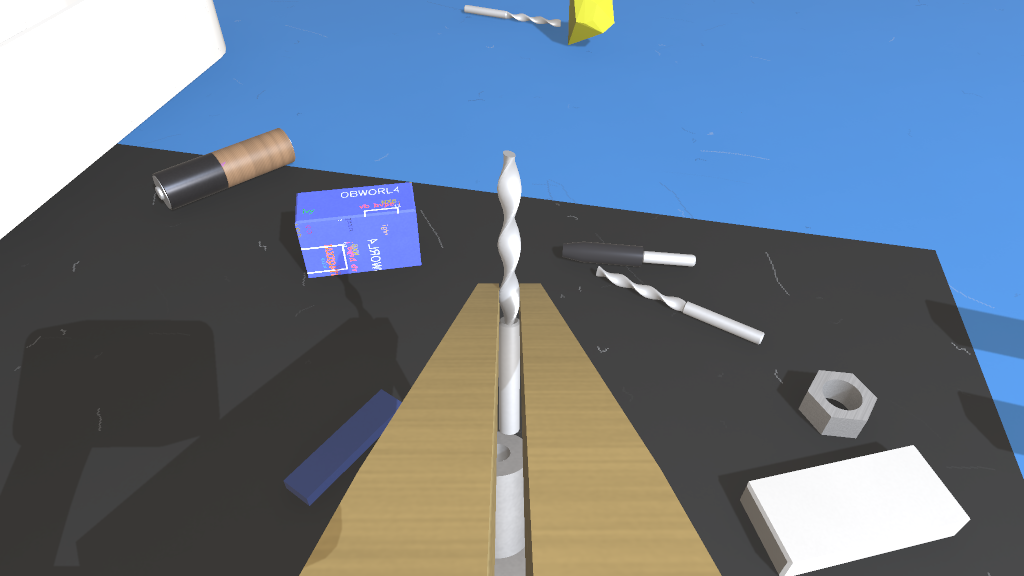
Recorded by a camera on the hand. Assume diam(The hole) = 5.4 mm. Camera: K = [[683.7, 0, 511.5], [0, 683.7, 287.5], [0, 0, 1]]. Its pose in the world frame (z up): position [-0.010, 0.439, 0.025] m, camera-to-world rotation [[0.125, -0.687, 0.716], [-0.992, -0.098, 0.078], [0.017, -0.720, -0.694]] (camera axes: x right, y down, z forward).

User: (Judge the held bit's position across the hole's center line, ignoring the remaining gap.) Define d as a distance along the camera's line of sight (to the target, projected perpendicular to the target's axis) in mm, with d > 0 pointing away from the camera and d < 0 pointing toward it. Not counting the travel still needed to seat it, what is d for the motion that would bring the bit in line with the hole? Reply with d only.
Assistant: -6.8

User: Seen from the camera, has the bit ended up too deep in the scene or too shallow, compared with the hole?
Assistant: Too deep

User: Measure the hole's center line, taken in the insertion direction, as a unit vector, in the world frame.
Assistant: [-0.31, -0.06, -0.95]

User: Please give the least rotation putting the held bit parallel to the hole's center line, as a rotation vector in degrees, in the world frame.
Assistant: [0, 2, 0]

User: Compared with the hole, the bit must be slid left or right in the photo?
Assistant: Left

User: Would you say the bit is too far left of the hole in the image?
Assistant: No

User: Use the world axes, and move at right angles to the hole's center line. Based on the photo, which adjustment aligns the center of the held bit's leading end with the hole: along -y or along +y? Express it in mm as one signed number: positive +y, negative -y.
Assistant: 1.7

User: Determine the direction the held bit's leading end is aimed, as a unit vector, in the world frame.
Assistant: [-0.27, -0.05, -0.96]

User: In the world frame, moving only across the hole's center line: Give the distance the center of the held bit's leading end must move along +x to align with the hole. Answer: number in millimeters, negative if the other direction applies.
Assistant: -6.8

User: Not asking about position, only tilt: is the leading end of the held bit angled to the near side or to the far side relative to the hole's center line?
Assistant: far side
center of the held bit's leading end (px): (509, 429)
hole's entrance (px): (496, 452)
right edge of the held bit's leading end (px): (517, 429)
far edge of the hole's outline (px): (496, 443)
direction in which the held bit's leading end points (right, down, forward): [0.00, 0.89, 0.47]

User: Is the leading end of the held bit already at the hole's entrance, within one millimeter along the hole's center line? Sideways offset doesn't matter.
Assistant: yes
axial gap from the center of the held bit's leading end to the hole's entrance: 0.2 mm
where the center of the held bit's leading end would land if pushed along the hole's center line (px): (509, 430)
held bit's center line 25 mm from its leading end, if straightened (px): (508, 319)
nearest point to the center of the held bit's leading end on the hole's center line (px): (496, 451)
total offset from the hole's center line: 7.3 mm
